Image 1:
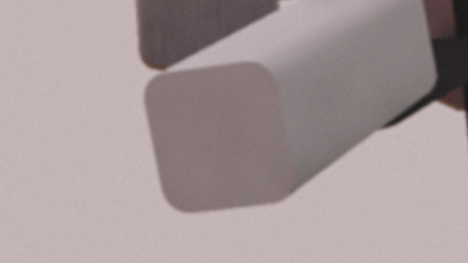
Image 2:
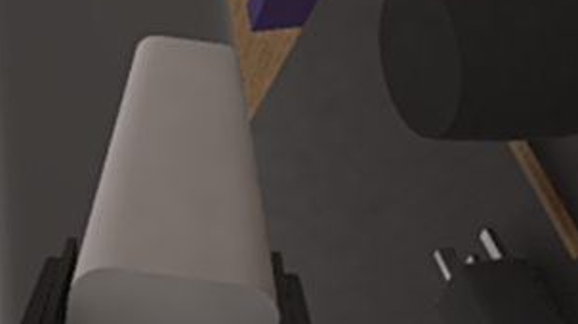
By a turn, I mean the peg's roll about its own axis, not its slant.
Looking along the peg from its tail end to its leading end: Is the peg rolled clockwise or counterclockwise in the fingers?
Clockwise

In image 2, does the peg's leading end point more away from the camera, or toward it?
Away
